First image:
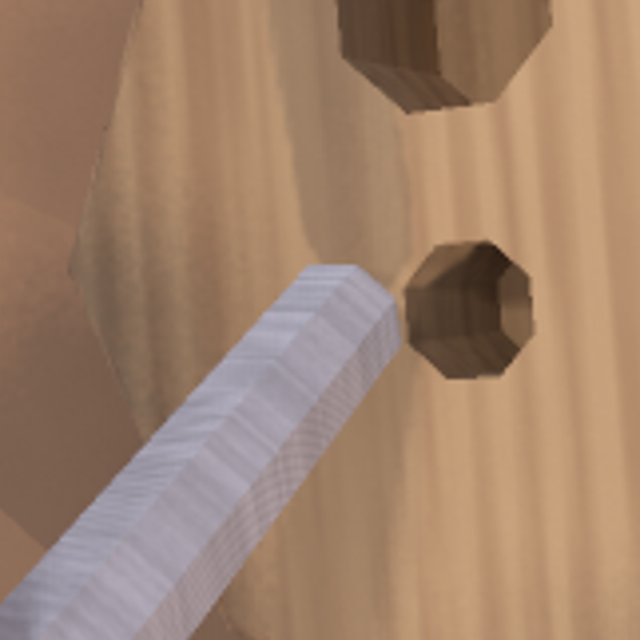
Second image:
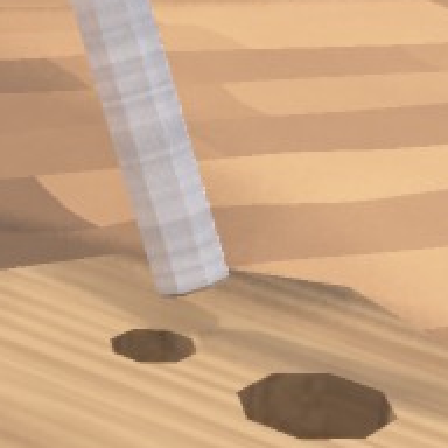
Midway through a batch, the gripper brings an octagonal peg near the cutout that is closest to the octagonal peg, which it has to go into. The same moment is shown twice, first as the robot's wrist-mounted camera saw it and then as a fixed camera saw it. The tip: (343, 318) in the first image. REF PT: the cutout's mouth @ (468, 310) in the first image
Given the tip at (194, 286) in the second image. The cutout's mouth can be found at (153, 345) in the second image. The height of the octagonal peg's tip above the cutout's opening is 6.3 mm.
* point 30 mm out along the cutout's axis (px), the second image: (165, 126)
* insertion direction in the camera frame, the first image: [0.42, 0.02, 0.91]
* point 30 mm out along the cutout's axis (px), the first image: (291, 327)

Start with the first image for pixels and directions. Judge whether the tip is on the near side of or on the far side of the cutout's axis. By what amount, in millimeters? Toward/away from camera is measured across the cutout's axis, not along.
far side, 8.1 mm

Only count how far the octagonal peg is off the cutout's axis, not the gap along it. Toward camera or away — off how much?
8.1 mm away from the camera.
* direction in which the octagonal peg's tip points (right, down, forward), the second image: [0.28, 0.93, 0.24]
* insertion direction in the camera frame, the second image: [-0.06, 0.91, 0.41]
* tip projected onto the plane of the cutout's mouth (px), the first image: (377, 314)

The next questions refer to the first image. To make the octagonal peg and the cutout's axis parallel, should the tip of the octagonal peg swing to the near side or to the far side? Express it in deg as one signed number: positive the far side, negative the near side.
-4

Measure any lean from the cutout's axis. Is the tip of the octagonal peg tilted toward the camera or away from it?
away

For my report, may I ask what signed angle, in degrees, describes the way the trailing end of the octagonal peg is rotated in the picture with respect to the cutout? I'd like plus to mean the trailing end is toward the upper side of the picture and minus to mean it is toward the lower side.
-22°

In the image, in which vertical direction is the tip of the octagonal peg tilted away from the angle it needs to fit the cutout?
Up
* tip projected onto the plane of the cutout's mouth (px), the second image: (191, 329)
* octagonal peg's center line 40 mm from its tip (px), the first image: (134, 574)
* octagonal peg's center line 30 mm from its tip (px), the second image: (130, 69)
